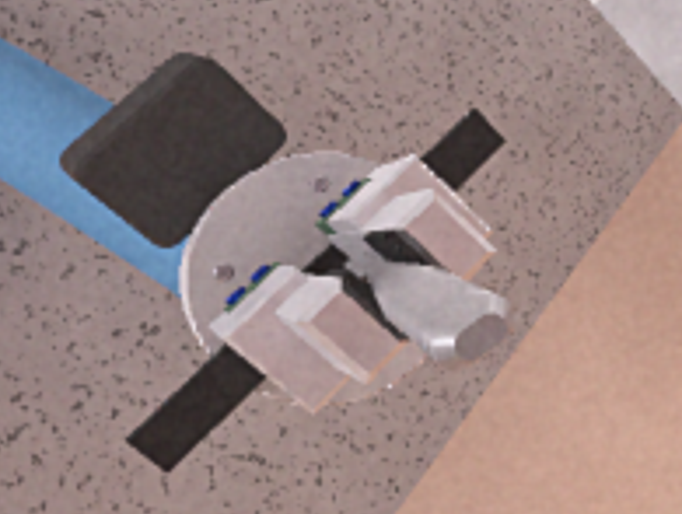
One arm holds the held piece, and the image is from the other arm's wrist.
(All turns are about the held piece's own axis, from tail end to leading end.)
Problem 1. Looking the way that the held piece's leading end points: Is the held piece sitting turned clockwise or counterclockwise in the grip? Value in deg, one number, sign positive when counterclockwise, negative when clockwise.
9
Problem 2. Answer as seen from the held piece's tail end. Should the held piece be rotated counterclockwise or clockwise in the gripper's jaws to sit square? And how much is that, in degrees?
9° clockwise
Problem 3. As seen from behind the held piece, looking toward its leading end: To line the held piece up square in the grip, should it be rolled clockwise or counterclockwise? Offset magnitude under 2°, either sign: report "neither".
clockwise
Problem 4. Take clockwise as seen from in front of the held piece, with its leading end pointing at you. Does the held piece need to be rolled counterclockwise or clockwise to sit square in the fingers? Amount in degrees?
9° counterclockwise
